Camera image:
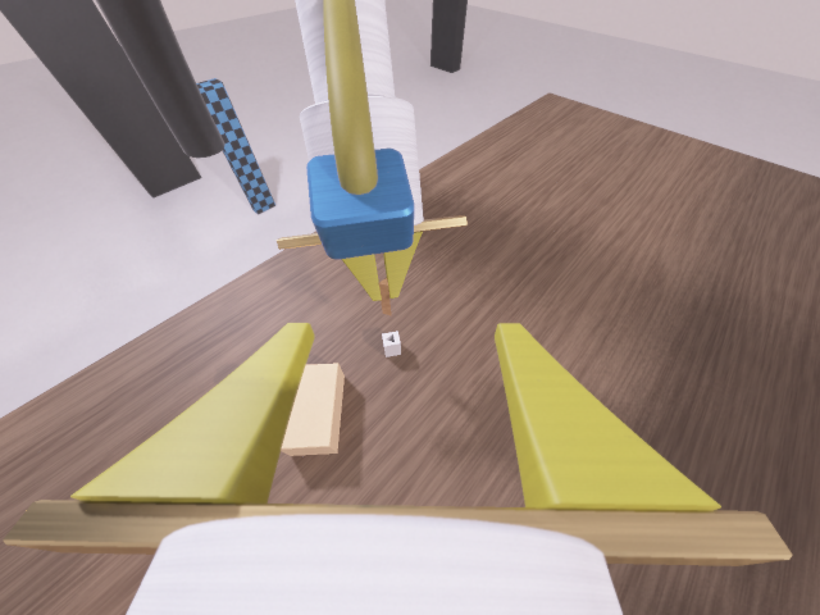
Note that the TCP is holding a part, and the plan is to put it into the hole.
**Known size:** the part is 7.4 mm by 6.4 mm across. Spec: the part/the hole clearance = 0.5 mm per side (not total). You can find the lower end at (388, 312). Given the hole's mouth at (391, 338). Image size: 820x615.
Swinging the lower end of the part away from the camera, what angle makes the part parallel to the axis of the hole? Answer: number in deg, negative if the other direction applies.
-0.1

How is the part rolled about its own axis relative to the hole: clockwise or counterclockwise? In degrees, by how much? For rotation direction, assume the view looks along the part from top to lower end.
Hard to tell from this view: probably between 27.0 degrees clockwise and 15.0 degrees counterclockwise. A closer look or another angle would help.
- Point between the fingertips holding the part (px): (385, 298)
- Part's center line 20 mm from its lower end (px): (386, 297)
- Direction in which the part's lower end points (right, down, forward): [-0.02, 0.56, 0.83]
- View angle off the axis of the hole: 30.0 degrees
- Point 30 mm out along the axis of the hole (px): (388, 319)
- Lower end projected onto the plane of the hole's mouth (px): (391, 338)
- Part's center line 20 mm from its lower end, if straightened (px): (386, 297)
